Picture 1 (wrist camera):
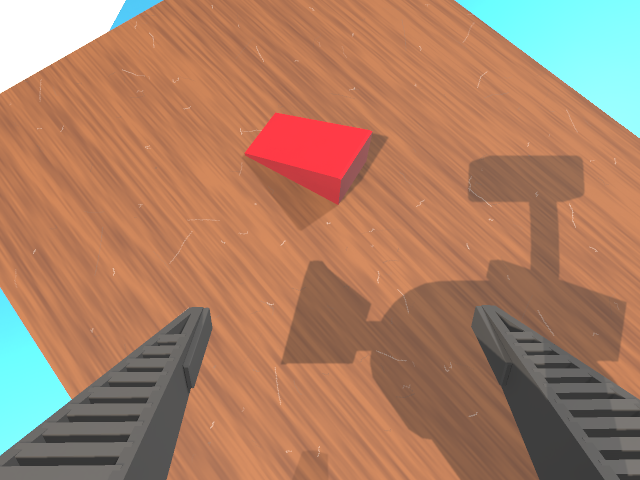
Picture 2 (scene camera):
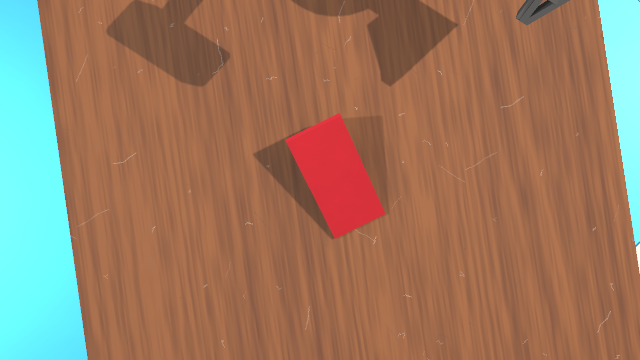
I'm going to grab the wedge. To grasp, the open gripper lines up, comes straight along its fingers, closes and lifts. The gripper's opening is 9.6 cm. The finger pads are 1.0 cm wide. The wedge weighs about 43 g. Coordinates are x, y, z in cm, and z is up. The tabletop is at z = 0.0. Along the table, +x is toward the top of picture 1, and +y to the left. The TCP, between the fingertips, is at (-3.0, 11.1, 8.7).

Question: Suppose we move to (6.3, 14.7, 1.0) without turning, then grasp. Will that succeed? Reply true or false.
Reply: false

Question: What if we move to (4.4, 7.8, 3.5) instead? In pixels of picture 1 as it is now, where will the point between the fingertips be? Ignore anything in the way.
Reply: (395, 198)

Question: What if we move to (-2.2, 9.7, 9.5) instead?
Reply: (382, 288)

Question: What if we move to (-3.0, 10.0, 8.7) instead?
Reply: (373, 316)

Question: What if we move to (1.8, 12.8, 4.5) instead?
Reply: (302, 236)
